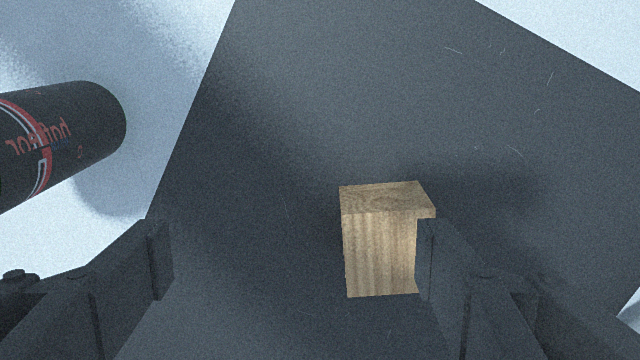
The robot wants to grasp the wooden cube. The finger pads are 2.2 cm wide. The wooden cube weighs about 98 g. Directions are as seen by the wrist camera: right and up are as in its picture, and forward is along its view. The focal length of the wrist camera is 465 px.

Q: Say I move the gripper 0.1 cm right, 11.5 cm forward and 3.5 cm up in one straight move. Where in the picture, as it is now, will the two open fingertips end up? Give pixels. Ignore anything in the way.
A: (237, 159) and (376, 158)

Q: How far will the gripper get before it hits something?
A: All the way
